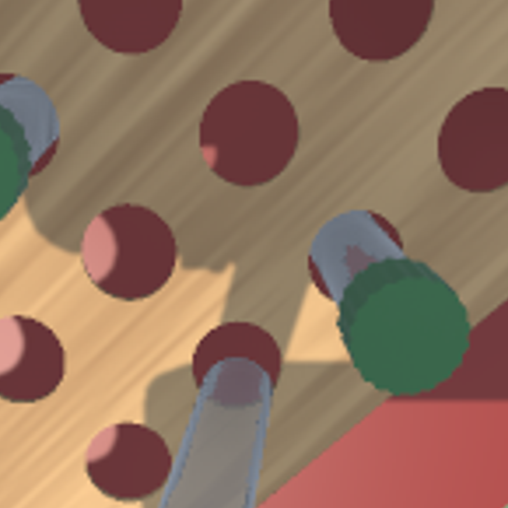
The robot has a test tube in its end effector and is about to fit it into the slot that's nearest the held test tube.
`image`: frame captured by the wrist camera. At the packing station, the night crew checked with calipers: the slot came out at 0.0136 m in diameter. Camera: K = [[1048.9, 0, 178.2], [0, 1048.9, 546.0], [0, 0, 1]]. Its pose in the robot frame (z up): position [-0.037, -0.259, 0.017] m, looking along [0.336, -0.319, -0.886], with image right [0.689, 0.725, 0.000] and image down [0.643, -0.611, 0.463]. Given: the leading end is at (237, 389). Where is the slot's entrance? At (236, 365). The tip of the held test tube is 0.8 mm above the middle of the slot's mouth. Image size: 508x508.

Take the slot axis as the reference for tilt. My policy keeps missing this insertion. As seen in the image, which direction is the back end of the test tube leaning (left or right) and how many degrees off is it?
Left, 8 degrees
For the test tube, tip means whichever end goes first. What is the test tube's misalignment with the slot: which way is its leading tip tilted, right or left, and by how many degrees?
Right, 8 degrees
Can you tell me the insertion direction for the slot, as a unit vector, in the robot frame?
[0.00, 0.00, -1.00]
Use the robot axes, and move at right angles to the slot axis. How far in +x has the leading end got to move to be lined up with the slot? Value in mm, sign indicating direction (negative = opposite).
-2.6
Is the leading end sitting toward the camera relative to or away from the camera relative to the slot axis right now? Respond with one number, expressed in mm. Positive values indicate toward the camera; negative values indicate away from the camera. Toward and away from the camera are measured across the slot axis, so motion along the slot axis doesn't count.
-3.5
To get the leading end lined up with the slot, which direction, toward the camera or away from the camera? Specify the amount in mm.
3.5 mm toward
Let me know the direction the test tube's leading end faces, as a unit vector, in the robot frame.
[0.09, 0.10, -0.99]
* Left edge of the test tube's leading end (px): (206, 393)
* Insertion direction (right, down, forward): [0.00, -0.46, 0.89]
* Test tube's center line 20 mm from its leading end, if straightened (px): (245, 439)
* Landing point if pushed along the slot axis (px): (237, 388)
